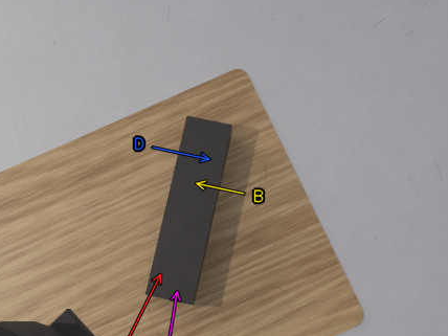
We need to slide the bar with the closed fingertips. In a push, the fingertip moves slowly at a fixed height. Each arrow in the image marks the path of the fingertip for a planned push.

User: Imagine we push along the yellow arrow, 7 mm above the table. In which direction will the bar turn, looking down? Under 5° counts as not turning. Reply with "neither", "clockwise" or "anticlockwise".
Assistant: anticlockwise

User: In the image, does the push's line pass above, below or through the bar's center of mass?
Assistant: Above it

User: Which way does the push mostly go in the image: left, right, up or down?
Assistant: left

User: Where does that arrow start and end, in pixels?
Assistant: From (243, 193) to (196, 183)
